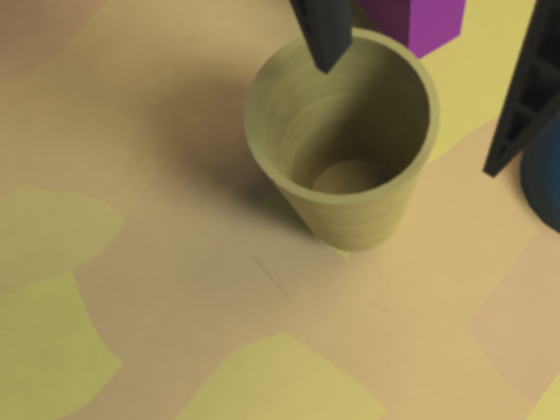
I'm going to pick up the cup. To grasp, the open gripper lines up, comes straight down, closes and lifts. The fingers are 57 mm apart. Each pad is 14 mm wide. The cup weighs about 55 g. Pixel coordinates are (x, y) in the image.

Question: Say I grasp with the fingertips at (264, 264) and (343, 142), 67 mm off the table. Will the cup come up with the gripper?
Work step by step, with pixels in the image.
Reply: Way in: clear.
The fingers overlap it by 19 mm from their tips.
Width at the pads: 5 mm
Once gripped, the pads press on it about 10° from head-on.
Weight: about 55 g
Center of mass: (349, 166), 32 mm horizontally from the middle of where it's gripped
The pads can hold that.
Answer: Yes.
